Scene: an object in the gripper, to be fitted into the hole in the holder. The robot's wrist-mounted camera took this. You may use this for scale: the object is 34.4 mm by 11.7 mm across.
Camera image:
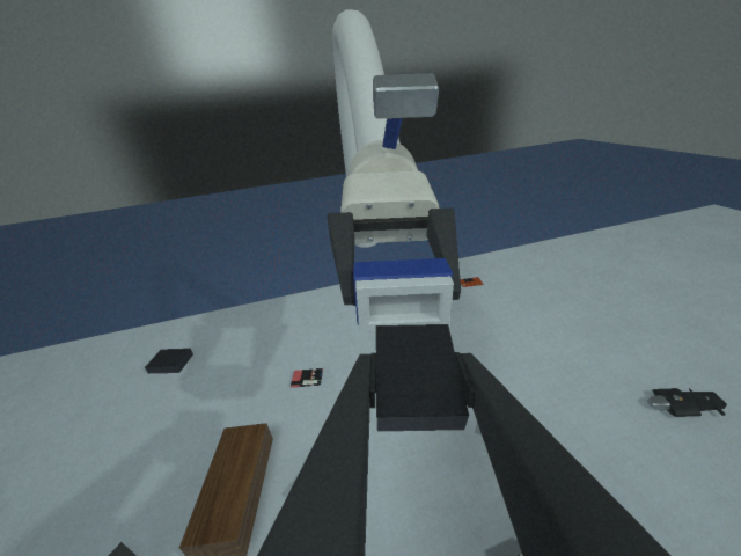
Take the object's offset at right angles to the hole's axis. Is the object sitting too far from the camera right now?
No

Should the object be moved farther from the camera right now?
Yes

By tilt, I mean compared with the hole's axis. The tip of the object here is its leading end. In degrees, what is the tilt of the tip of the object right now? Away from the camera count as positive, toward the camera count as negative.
-10.4°

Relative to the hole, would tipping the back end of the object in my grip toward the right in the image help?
Yes

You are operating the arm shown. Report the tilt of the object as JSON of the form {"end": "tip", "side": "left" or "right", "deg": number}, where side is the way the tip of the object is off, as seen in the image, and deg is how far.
{"end": "tip", "side": "right", "deg": 3.8}

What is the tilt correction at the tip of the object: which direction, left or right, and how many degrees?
Left, 3.8°

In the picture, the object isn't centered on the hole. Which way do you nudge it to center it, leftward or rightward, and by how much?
Leftward, 1.0 mm
